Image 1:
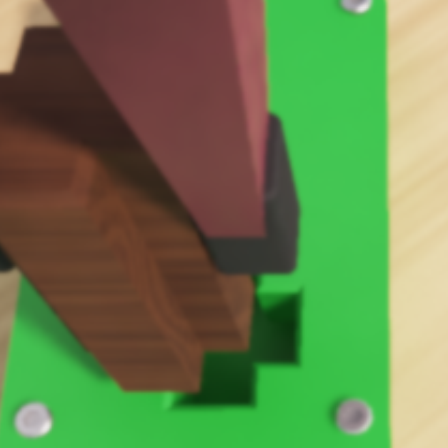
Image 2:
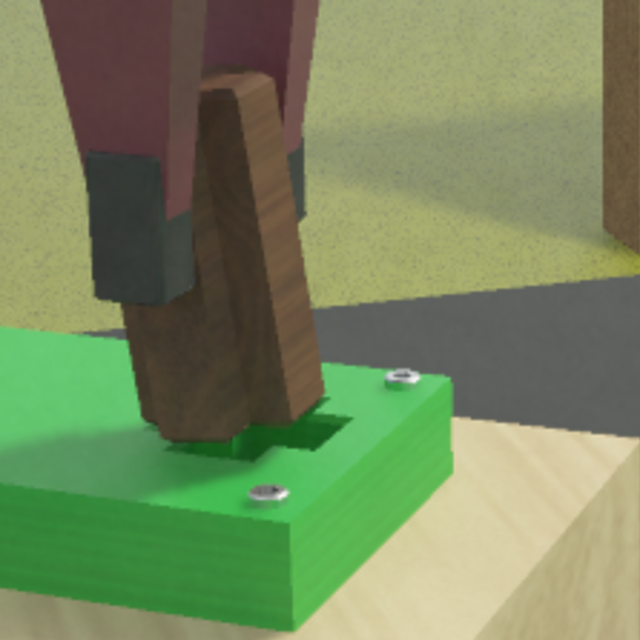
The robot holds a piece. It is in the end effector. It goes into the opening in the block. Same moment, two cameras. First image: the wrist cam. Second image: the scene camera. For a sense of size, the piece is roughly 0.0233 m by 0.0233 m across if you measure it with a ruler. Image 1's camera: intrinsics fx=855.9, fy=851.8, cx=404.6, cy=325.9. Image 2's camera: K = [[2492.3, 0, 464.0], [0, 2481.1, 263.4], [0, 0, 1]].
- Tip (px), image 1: (173,322)
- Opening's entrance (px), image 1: (215,326)
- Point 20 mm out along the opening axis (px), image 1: (184,273)
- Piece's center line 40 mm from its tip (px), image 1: (75,150)
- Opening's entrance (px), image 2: (249,423)
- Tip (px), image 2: (235,414)
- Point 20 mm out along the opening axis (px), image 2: (243,288)
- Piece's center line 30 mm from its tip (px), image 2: (198,208)
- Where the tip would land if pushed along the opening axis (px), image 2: (236,437)
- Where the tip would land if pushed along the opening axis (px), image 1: (178,329)
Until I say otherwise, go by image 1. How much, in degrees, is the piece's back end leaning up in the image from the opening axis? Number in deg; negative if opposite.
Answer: 7
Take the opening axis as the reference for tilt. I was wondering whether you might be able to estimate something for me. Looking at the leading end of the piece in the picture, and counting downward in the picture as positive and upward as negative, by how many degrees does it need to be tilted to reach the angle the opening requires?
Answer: -7°
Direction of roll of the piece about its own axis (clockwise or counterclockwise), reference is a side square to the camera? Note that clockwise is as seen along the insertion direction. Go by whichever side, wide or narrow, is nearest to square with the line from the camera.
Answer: Clockwise
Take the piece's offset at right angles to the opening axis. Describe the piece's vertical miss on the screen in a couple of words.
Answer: Too far down
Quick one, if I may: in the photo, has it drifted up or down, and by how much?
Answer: Down, 0.7 mm
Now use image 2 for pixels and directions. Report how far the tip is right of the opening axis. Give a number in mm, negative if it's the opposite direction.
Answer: -1.9
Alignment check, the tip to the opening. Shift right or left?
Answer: Right
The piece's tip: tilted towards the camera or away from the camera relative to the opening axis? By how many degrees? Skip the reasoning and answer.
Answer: Towards, 2 degrees
